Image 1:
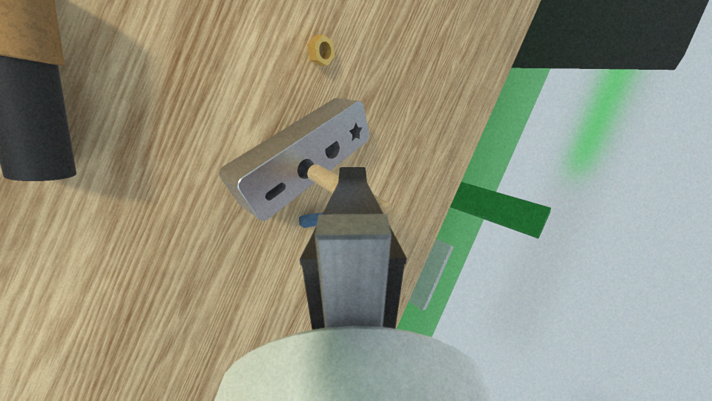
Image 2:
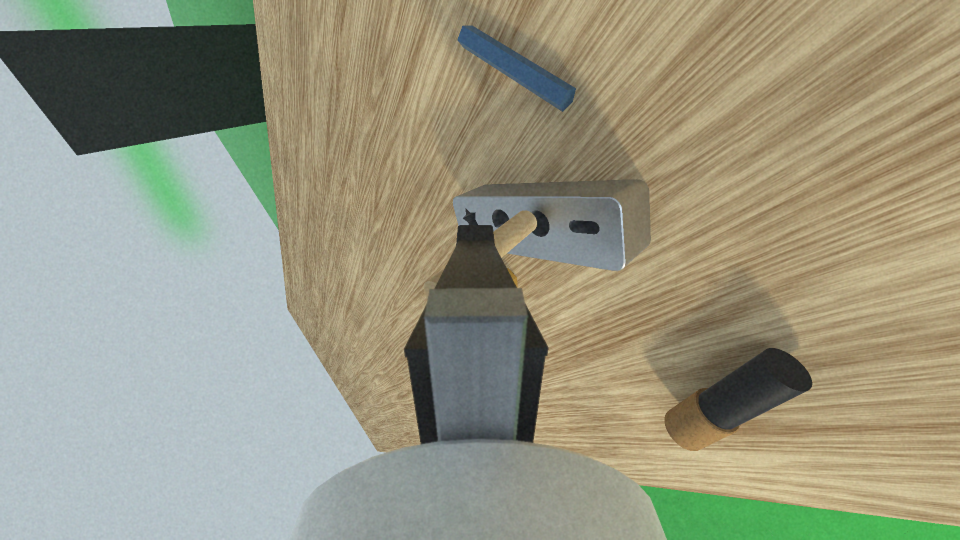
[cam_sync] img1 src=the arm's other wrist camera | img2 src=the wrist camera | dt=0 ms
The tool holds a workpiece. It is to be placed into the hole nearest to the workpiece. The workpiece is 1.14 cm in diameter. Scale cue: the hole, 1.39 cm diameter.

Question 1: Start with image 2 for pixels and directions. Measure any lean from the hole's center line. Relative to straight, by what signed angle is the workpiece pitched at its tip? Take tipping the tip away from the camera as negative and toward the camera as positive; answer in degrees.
-6°
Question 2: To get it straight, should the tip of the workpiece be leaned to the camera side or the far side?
Lean it 6° to the camera side.
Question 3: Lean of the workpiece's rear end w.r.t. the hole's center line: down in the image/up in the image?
down
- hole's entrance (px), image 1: [306, 169]
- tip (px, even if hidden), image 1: [314, 171]
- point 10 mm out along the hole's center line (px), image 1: [315, 172]
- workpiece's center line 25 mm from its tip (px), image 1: [334, 184]
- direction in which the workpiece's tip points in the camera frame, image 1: [-0.61, -0.37, 0.70]
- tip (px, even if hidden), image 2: [528, 220]
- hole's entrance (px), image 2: [538, 223]
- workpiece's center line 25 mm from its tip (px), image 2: [500, 242]
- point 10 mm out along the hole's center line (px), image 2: [525, 231]
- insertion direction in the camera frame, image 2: [0.70, -0.43, 0.57]
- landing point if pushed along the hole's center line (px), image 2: [532, 217]
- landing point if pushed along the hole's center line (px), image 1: [310, 170]
